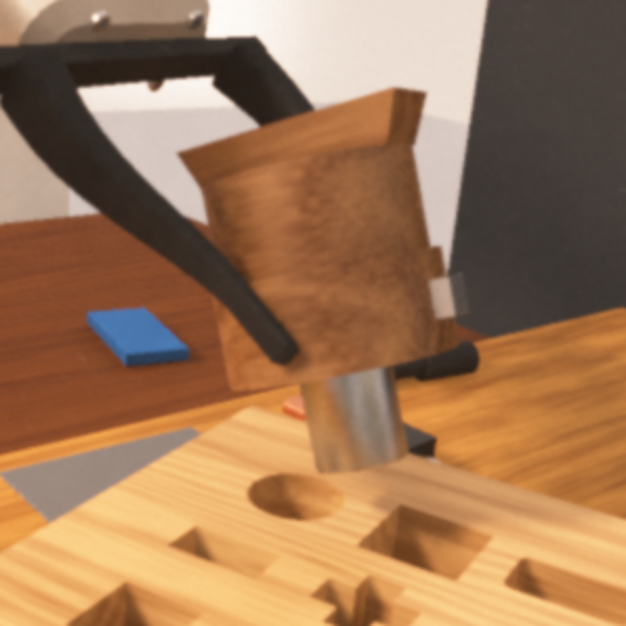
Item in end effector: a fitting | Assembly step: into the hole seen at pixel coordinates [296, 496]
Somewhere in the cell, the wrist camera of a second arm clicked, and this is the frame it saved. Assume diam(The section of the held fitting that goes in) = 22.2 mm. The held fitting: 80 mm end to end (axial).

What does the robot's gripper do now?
Tilt the fitting's back end 17° right and 17° to the near side, pivoting on its tip. Move the fitting 15.1 mm left and 9.5 mm to the far side. Then guide it straight in.
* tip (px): (362, 463)
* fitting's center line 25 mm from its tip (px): (342, 358)
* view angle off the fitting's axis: 81°
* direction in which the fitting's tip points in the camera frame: [0.19, 0.97, 0.12]
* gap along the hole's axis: 15.7 mm
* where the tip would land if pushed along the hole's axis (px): (355, 521)
